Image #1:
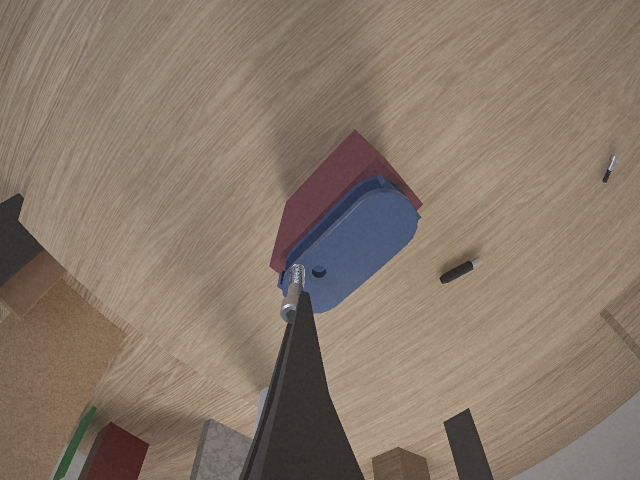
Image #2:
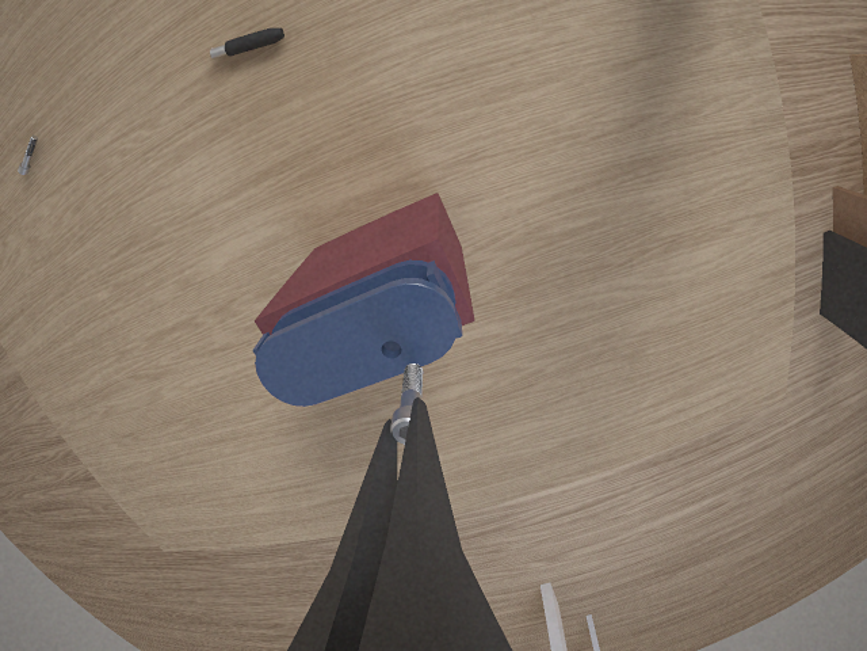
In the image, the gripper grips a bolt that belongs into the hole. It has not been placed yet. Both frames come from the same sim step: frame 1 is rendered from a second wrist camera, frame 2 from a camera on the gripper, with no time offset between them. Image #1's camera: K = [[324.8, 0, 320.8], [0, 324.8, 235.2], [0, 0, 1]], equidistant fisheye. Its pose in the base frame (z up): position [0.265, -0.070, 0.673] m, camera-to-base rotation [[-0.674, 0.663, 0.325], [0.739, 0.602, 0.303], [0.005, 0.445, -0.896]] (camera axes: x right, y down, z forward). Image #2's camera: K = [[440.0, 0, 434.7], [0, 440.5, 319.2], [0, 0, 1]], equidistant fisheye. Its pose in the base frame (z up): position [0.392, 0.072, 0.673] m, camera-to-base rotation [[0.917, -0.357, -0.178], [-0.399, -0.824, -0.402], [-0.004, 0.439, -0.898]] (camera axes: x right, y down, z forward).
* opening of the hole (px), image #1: (319, 271)
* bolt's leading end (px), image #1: (298, 269)
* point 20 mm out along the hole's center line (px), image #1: (319, 292)
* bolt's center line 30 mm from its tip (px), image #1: (294, 303)
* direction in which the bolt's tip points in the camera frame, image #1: [-0.01, -0.44, 0.90]
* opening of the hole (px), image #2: (391, 349)
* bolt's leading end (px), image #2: (413, 370)
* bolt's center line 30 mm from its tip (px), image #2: (409, 416)
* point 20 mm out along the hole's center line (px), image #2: (386, 376)
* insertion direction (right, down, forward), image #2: [0.00, -0.44, 0.90]
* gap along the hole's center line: 3.3 mm
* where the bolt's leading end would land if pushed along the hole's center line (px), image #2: (414, 366)
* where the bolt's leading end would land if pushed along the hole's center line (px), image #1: (298, 266)
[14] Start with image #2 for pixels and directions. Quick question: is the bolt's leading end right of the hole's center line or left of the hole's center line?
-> right
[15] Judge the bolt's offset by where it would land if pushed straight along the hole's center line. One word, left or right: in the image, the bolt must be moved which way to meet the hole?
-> left
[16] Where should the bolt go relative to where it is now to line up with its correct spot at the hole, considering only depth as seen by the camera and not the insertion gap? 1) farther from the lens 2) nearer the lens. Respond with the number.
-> 2
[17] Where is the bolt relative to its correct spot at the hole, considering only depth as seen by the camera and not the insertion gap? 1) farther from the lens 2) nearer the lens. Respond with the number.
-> 1
